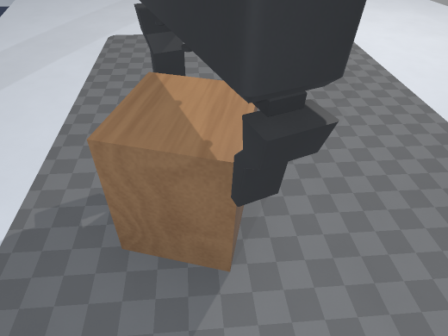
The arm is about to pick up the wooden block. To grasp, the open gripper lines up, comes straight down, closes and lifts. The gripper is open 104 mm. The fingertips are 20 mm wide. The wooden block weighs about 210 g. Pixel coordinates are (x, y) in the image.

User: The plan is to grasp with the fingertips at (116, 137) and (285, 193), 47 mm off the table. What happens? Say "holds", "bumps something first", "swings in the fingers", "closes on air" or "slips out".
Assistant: holds
